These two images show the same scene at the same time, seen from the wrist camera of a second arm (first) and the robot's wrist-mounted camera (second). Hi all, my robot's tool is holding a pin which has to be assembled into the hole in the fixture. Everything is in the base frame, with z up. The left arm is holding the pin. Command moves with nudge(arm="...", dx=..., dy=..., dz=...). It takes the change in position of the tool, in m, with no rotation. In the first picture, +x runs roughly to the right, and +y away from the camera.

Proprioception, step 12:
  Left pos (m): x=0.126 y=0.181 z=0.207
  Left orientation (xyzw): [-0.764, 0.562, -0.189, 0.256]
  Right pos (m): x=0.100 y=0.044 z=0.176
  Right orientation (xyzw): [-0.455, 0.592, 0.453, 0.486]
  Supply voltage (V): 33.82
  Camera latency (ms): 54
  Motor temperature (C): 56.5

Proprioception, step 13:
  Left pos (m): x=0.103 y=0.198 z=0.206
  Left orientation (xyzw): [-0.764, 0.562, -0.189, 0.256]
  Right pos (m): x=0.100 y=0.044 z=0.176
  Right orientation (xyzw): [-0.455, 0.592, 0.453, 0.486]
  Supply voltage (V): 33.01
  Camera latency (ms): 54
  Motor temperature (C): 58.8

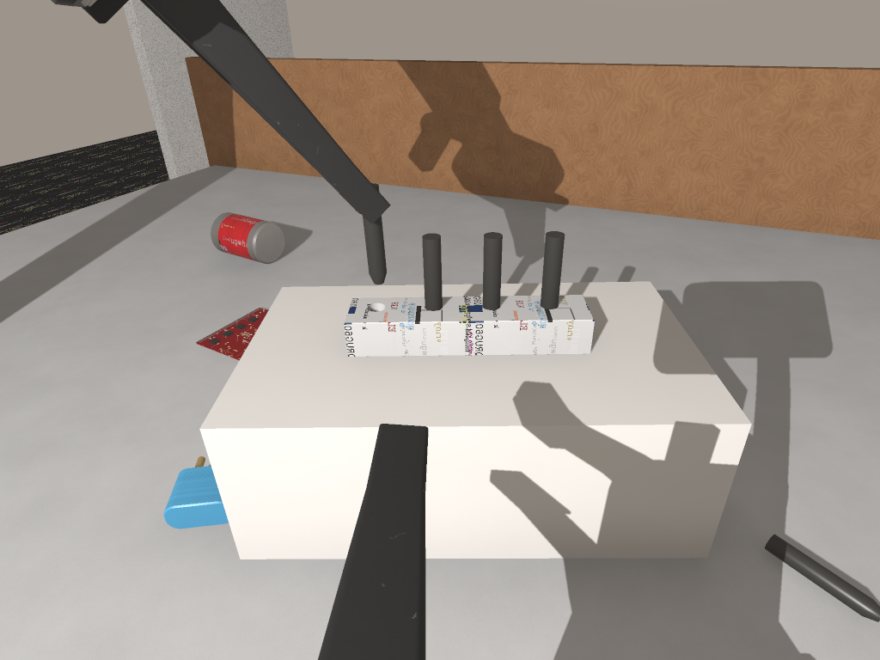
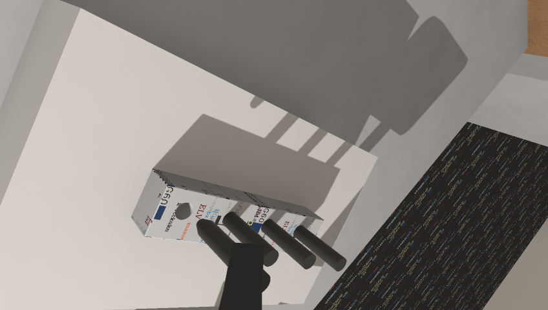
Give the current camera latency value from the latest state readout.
54 ms
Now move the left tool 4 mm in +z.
nudge(arm="left", dx=0.000, dy=0.000, dz=0.004)
